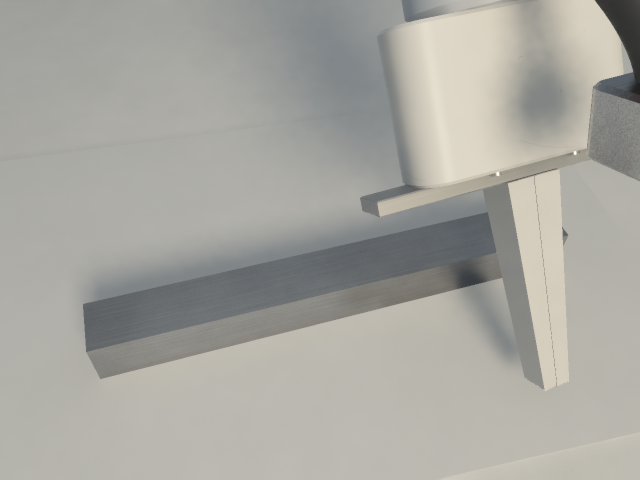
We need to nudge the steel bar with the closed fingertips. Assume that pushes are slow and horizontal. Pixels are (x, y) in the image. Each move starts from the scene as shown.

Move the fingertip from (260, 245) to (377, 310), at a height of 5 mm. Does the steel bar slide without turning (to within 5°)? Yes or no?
Yes

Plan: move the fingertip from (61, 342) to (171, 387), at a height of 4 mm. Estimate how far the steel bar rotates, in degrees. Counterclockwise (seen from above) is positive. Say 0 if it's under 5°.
11

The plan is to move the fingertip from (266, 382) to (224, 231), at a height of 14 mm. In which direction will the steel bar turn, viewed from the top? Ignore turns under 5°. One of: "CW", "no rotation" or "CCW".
CW

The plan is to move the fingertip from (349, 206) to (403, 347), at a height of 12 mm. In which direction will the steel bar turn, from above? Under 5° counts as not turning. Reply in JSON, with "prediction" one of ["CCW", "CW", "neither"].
{"prediction": "CW"}

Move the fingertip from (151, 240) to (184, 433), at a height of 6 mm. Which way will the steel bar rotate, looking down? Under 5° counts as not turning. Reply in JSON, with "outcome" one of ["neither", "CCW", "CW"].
{"outcome": "CCW"}

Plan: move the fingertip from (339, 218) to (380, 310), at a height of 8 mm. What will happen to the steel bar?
It slides, and turns clockwise by about 20° (seen from above).
